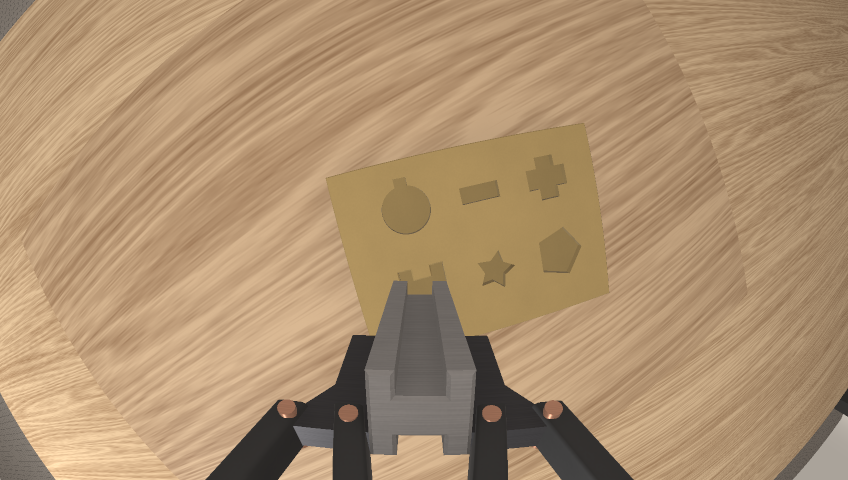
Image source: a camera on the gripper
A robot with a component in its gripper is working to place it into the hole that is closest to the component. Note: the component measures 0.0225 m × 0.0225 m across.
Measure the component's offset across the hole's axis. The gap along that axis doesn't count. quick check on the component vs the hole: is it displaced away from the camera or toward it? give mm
toward the camera, 3 mm
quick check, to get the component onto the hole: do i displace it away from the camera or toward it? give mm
away from the camera, 3 mm
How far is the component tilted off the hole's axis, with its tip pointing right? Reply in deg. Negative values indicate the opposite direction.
+4
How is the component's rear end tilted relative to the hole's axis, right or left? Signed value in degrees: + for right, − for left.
-4
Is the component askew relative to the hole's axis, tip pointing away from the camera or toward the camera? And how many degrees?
4° away
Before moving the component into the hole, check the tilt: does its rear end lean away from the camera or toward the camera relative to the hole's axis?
Toward
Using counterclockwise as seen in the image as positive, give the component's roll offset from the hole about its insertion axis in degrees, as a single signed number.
-14
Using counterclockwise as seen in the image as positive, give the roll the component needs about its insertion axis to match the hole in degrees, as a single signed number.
14
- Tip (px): [419, 305]
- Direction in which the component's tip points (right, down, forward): [-0.01, -0.10, 0.99]
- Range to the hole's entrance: 18.6 cm
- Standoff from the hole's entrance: 30 mm
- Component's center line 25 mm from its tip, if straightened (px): [425, 328]
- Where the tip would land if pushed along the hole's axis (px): [414, 286]
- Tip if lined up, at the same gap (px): [432, 308]
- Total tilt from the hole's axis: 6°
